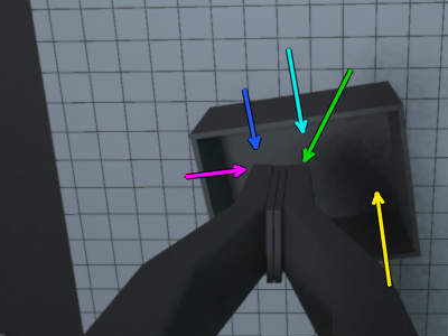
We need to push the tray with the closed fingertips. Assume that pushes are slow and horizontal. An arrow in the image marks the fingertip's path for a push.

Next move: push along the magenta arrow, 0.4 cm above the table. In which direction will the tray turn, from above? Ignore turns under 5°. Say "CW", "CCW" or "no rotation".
no rotation
